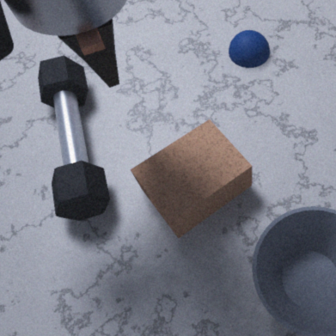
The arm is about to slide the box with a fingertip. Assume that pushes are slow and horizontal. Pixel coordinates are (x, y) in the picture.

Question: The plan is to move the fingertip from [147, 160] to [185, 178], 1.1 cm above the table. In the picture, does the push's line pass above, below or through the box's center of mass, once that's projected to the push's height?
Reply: Through it

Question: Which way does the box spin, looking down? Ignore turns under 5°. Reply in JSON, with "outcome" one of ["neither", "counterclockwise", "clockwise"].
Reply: {"outcome": "neither"}
